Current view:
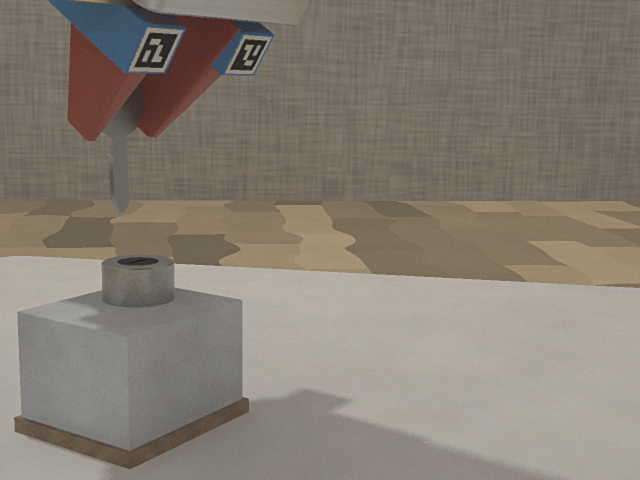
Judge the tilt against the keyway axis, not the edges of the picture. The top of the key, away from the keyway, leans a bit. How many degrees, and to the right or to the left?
2° to the left
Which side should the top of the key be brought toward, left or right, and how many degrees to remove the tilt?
Right, 2°
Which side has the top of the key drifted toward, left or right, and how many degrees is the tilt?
Left, 2°
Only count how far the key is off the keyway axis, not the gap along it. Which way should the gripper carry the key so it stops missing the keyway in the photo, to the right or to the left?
It should carry it to the right.
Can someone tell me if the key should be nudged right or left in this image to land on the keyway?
It should be nudged right.
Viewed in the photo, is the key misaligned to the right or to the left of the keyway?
Left
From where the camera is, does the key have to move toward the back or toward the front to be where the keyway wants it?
front
